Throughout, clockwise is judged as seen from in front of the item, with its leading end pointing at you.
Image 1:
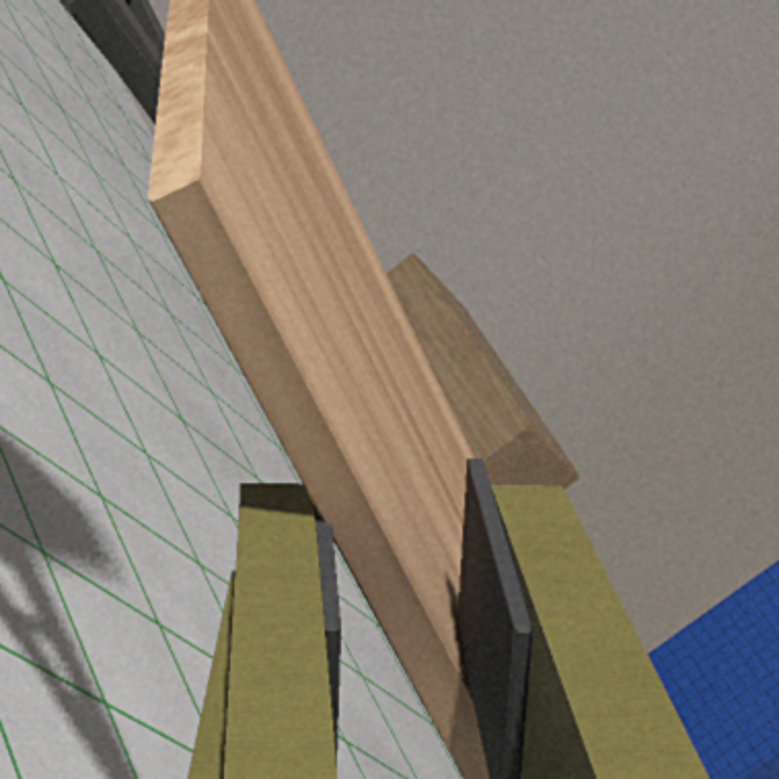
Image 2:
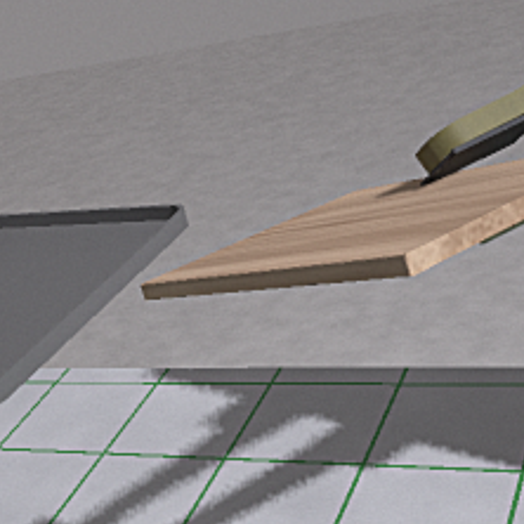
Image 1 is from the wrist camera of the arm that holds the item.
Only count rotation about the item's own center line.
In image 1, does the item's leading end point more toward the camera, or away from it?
away

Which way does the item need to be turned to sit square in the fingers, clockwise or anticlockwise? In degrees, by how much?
26 degrees anticlockwise

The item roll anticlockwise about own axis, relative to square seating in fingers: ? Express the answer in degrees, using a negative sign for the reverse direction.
-26
